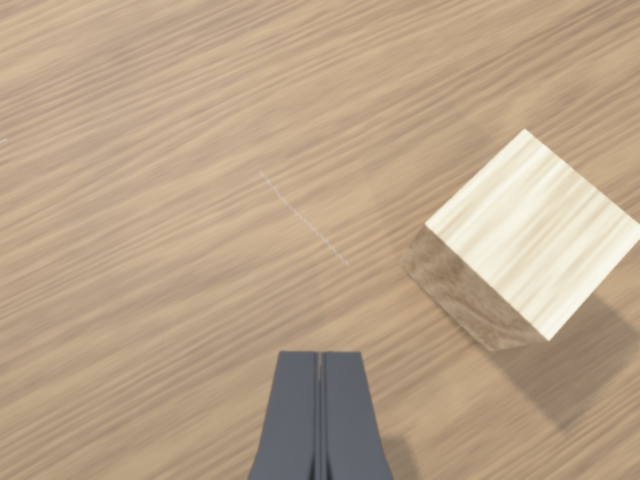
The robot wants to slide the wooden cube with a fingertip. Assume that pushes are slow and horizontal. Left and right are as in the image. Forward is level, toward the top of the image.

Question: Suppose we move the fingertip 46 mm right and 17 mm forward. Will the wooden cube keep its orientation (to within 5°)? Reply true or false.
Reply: false
